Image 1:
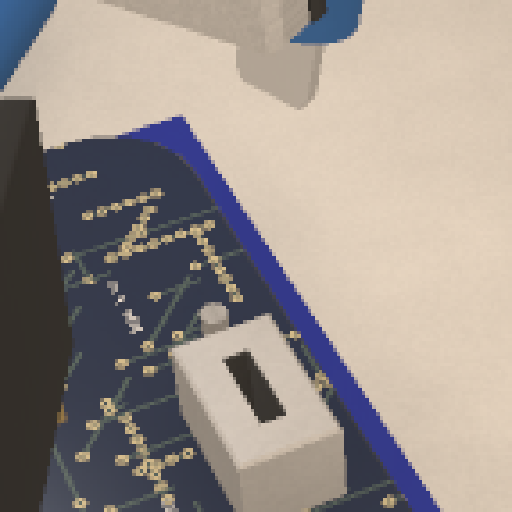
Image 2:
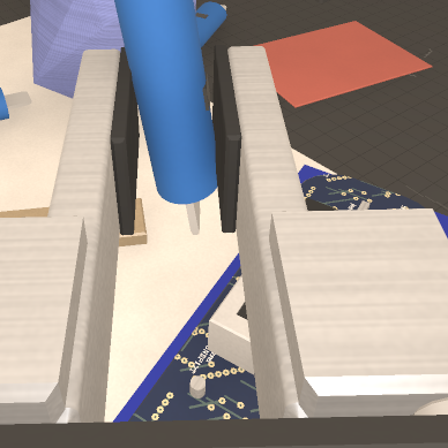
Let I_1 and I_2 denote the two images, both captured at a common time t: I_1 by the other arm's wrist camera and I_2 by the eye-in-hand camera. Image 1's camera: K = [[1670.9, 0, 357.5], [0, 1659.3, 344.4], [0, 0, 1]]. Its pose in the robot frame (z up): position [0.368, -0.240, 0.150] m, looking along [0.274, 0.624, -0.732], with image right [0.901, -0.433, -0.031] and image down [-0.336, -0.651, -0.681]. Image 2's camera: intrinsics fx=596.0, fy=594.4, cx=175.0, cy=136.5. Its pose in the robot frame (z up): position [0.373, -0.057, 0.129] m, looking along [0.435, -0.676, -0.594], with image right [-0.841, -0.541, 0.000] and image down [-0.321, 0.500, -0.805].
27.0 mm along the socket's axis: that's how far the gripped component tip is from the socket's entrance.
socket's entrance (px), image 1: [254, 386]
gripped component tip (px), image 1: [273, 92]
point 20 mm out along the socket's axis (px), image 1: [237, 241]
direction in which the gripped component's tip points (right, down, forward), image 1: [-0.15, 0.73, 0.66]
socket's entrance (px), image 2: [253, 301]
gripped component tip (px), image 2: [196, 222]
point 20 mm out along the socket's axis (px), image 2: [261, 234]
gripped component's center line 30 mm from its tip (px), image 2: [167, 71]
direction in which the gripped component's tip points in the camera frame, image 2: [0.17, 0.85, 0.49]
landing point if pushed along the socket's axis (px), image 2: [193, 316]
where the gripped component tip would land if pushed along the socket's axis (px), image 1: [291, 295]
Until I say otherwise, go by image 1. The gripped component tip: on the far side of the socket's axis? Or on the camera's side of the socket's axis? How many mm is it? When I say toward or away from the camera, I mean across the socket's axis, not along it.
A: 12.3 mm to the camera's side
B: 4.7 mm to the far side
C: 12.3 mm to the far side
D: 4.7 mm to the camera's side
C
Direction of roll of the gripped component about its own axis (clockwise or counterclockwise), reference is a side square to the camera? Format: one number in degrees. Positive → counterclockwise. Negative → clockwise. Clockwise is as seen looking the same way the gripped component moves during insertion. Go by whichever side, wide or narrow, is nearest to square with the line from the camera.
-32
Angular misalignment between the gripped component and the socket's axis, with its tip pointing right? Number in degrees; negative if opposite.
-11
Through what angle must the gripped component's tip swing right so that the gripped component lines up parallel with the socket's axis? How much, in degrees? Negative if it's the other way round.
11
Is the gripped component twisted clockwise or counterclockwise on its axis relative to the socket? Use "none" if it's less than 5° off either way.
counterclockwise
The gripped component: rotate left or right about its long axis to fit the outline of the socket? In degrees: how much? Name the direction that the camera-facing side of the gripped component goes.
left, 30°
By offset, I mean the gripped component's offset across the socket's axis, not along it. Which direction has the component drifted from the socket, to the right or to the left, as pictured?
It has drifted to the right.
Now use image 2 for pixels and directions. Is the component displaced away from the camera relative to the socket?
No
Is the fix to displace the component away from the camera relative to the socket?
Yes
